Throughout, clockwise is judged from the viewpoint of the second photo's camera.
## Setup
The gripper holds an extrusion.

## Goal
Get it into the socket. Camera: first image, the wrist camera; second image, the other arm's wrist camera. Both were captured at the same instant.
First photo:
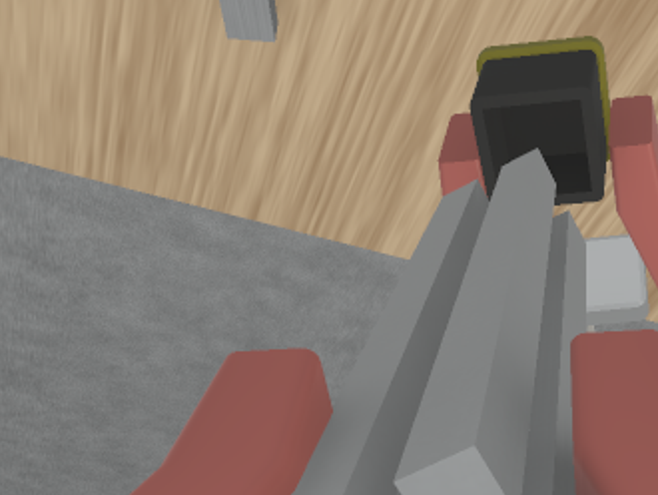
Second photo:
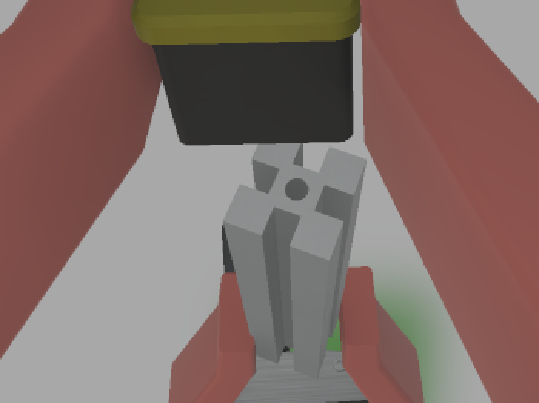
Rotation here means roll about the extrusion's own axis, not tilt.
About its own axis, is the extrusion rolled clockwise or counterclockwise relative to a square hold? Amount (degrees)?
23° clockwise

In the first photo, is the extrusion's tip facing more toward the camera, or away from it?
Away
